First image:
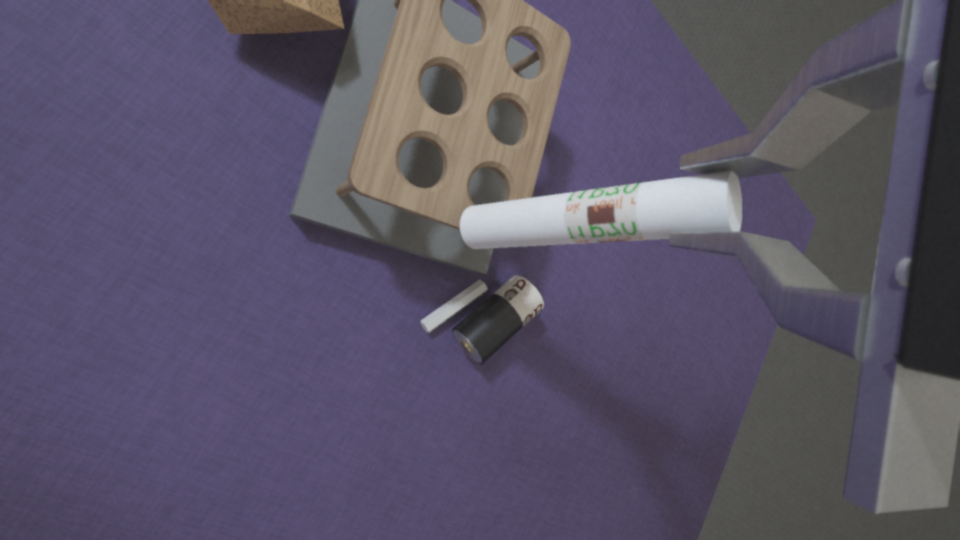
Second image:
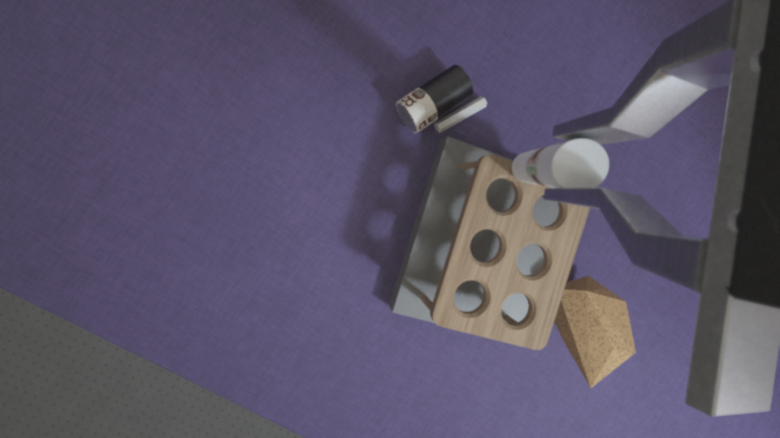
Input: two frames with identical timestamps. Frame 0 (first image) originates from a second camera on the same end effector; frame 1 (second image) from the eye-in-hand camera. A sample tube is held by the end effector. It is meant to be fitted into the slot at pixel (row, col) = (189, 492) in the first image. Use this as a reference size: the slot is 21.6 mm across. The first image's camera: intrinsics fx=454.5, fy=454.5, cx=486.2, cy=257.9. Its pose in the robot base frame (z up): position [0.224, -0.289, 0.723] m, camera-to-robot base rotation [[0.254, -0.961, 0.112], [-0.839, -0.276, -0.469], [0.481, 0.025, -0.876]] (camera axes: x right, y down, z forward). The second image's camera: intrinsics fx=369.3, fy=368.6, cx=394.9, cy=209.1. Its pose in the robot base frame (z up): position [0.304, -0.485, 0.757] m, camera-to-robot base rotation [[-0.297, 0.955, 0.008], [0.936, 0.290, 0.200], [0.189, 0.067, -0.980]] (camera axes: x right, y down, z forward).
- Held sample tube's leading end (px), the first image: (473, 227)
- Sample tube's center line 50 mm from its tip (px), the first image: (576, 217)
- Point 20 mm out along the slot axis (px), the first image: (516, 184)
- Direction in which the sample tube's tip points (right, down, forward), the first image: [-0.76, 0.03, 0.65]
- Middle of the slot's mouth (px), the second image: (503, 195)
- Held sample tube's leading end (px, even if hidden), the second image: (527, 167)
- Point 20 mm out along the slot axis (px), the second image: (520, 196)
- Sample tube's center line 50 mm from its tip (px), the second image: (546, 166)
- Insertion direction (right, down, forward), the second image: [-0.19, -0.07, 0.98]
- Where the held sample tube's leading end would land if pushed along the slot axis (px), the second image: (522, 167)
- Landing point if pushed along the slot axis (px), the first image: (468, 228)

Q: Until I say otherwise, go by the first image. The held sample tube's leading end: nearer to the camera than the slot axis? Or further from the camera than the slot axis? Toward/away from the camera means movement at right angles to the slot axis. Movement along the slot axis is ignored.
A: Nearer

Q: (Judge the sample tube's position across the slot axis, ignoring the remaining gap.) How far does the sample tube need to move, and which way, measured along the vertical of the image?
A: 15 mm toward the top

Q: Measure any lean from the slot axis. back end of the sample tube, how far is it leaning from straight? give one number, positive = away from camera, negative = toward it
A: +21°

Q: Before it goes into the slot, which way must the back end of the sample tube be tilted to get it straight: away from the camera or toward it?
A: The back end must be tilted 21° toward the camera.

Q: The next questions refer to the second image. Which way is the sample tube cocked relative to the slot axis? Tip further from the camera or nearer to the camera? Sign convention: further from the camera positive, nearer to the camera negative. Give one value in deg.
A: 21

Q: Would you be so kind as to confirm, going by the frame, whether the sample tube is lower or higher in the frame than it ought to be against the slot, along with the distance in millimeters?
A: Higher, 17 mm
